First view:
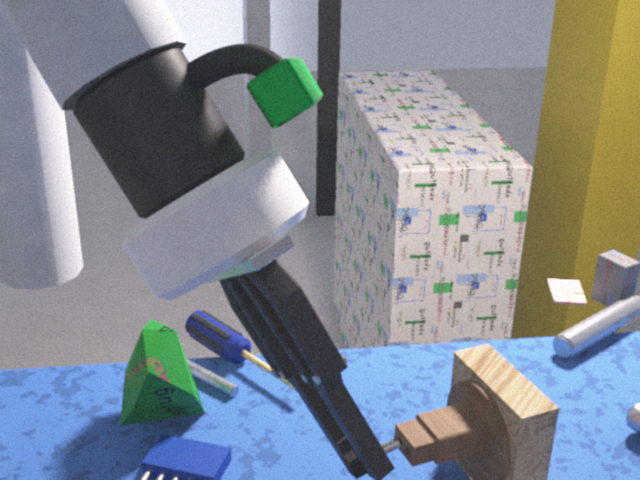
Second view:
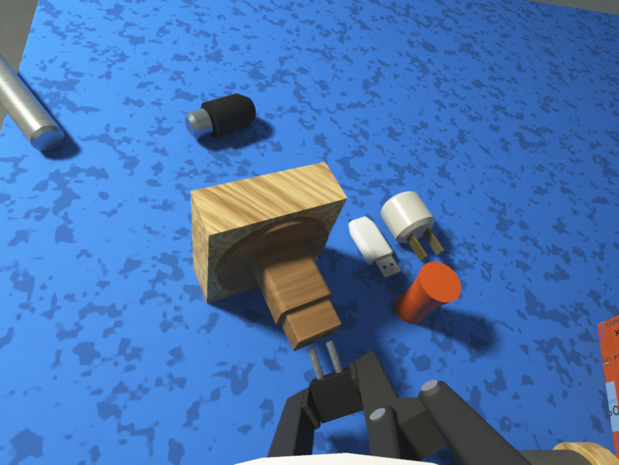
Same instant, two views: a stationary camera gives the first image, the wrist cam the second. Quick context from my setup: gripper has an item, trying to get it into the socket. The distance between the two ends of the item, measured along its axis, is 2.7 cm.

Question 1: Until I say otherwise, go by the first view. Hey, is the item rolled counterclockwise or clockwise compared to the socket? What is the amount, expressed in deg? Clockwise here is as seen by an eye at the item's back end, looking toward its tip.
counterclockwise, 30 degrees
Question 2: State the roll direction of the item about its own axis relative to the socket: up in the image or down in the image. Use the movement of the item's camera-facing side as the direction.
up
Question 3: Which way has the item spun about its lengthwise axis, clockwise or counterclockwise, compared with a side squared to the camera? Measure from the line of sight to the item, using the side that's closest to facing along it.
clockwise
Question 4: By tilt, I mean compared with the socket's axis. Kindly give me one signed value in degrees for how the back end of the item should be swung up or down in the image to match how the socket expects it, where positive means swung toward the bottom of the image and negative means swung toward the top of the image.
-11°
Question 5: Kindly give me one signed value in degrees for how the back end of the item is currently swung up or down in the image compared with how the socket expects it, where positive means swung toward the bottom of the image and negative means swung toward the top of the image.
+11°
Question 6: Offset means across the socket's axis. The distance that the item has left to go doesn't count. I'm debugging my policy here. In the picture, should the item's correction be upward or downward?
Downward
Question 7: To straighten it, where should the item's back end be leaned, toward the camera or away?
It should be leaned toward the camera.
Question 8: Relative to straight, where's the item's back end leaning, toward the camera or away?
It's leaning away from the camera.
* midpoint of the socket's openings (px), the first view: (403, 445)
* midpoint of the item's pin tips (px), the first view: (396, 442)
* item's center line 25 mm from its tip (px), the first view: (352, 465)
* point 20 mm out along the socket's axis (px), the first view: (367, 455)
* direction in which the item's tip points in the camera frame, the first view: [0.89, -0.40, 0.21]
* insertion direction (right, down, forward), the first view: [0.92, -0.16, 0.36]
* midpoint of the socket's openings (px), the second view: (317, 338)
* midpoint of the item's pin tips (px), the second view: (319, 345)
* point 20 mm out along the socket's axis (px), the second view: (340, 385)
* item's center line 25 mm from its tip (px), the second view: (341, 407)
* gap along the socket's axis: 3.1 mm
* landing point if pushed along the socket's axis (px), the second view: (316, 337)
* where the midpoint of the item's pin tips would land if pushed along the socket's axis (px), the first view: (402, 441)
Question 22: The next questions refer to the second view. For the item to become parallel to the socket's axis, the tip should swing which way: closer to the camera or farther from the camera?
farther
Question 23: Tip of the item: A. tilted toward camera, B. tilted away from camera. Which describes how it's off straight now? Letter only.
A
